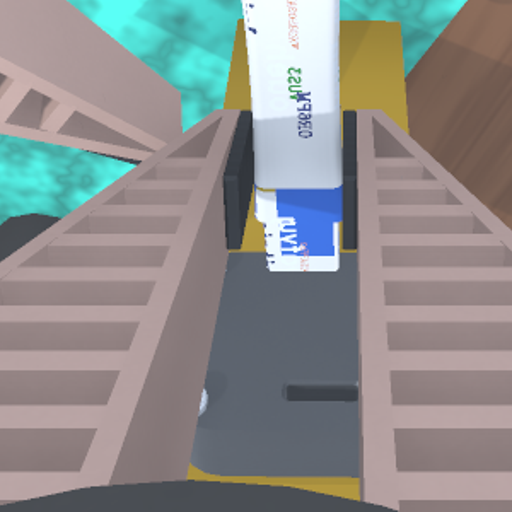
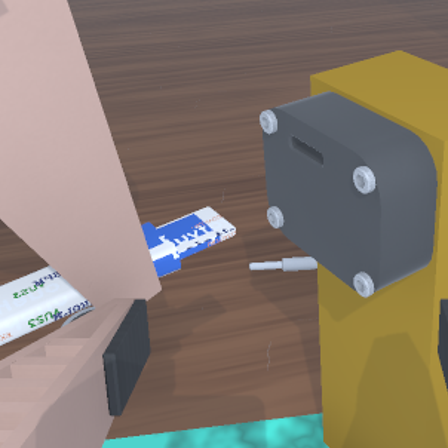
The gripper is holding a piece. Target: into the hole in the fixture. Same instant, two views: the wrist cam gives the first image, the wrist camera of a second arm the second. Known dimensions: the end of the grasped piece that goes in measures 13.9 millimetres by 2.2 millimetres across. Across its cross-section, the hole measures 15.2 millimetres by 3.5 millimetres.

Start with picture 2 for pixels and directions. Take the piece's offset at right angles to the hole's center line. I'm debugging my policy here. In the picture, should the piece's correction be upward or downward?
Upward
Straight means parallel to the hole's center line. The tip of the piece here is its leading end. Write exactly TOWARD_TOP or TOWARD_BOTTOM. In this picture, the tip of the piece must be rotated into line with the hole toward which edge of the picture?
TOWARD_BOTTOM
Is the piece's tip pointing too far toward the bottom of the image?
No
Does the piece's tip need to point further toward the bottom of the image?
Yes
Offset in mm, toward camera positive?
-1.6 mm
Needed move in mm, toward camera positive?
1.6 mm
